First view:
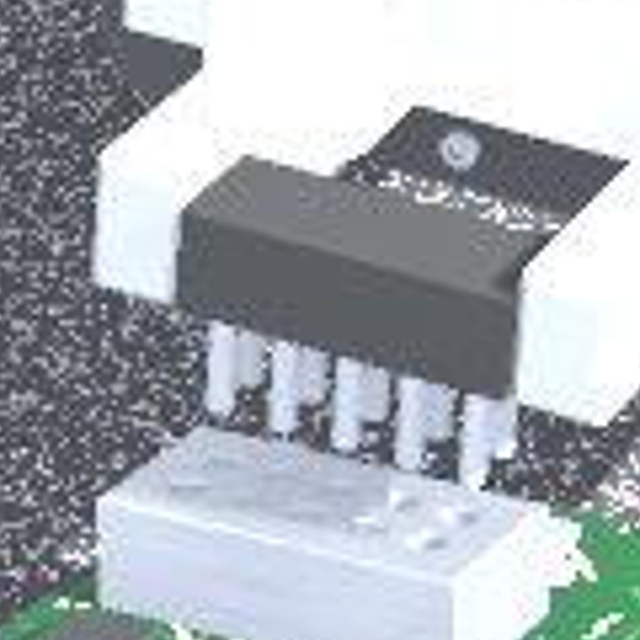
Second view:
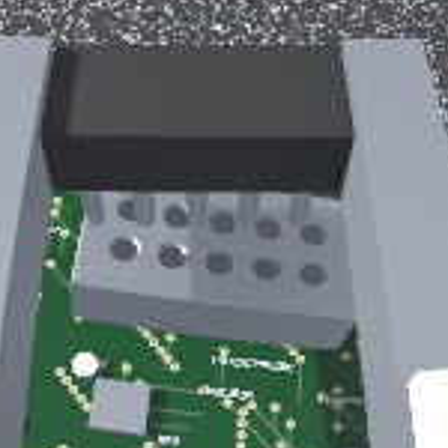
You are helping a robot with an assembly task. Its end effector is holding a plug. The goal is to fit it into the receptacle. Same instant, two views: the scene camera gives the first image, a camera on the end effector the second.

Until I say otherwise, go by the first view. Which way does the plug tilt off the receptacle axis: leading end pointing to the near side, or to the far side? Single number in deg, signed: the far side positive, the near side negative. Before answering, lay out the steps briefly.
Leading end at [359, 429]
20 mm back along its center line: [371, 275]
If it were straight, that would be at [357, 268]
The difference has a component of 5.5 px to the near side
At about 3.4 px/mm, that's 5.5 / 3.4 = 1.6 mm
Its rear end leans asin(1.6 / 20) = 5° that way, so its leading end points to the far side
Answer: 5
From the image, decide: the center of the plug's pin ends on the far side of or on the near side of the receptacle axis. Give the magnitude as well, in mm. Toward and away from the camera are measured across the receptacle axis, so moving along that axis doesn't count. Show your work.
The first view: leading end at [359, 429], receptacle at [322, 500]
The second view: leading end at [196, 198], receptacle at [221, 241]
Let g be the gap along the axis, d the offset away from the first view's camera, and s the offset to the right in the first view
s ≈ 4.3 mm
In the first view it looks 8.2 mm out along the axis: 0.91 g + 0.42 d = 8.2
In the second view it looks 5.6 mm out along the axis: 0.51 g - 0.67 d - 0.54 s = 5.6
Solving: g = 10.7 mm, d = -3.7 mm
Answer: near side, 3.7 mm
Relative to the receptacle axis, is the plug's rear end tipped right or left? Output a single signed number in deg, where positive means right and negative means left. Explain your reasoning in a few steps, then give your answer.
Leading end at [359, 429]
20 mm back along its center line: [371, 275]
If it were straight, that would be at [357, 268]
The difference has a component of 14.4 px right
At about 8.8 px/mm, that's 14.4 / 8.8 = 1.6 mm
Its rear end leans asin(1.6 / 20) = 5° that way, so its leading end points left
Answer: 5
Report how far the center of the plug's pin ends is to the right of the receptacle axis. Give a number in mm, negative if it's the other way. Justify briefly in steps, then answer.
Leading end at [359, 429], receptacle at [322, 500]
Gap along the axis ≈ 10.8 mm
Pushed straight in, it lands at [359, 513]
Its miss has a component of 36.9 px right
Scale that way ≈ 8.56 px/mm
Offset = 36.9 / 8.56 = 4.3 mm
Answer: 4.3
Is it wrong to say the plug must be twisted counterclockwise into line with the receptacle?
Yes
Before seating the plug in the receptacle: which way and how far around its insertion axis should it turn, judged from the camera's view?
clockwise 5°
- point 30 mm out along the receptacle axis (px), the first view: [319, 262]
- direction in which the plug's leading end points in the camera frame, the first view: [-0.08, 0.84, 0.54]
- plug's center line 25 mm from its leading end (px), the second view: [197, 93]
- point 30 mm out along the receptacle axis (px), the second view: [250, 137]
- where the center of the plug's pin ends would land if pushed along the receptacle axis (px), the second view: [189, 231]
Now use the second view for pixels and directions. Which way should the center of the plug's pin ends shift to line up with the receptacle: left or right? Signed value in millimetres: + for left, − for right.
-5.7
